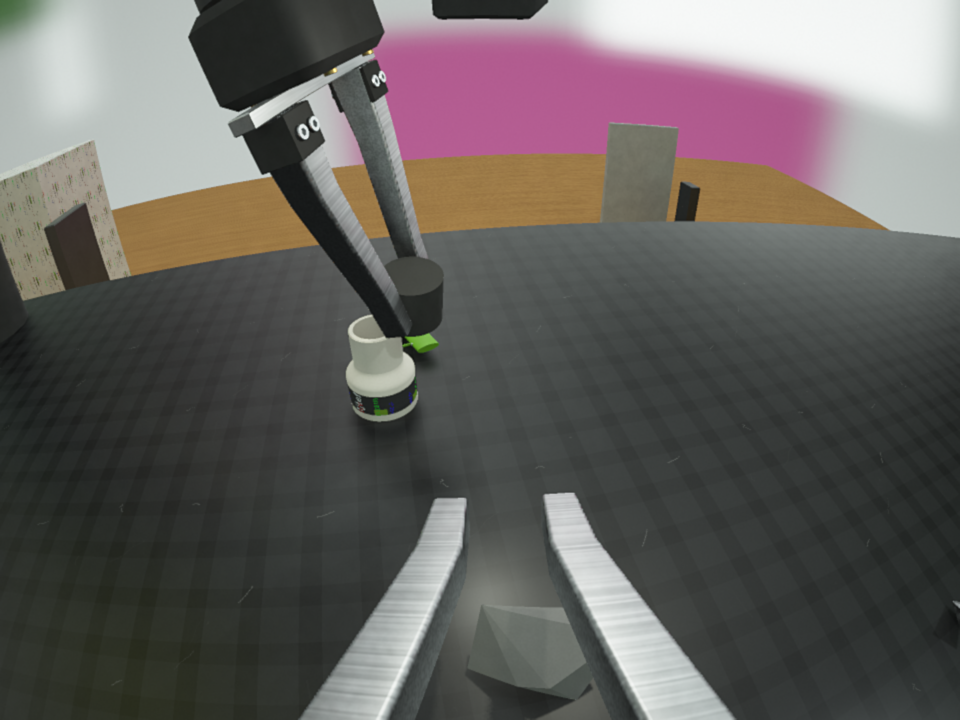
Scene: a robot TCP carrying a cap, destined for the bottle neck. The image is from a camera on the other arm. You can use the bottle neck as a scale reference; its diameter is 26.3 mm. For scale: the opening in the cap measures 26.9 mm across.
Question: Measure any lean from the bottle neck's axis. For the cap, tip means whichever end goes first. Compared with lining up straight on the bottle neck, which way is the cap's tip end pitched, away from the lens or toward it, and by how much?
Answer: Away from the lens, 11°
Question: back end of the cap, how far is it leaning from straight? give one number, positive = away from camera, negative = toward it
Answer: -11°
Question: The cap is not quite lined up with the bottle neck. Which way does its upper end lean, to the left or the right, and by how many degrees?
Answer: To the right, 2°
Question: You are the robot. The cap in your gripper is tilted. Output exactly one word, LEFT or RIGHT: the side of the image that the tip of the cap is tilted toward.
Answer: LEFT
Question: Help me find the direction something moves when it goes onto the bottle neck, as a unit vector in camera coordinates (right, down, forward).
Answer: [0.01, 0.81, 0.59]
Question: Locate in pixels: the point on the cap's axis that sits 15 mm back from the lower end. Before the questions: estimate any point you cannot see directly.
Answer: (411, 292)
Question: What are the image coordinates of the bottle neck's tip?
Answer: (373, 327)
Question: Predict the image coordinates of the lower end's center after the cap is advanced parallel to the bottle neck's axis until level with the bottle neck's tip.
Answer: (413, 326)
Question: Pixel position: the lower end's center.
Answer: (412, 316)
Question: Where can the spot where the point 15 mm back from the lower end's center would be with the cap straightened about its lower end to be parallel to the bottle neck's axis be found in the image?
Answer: (409, 289)
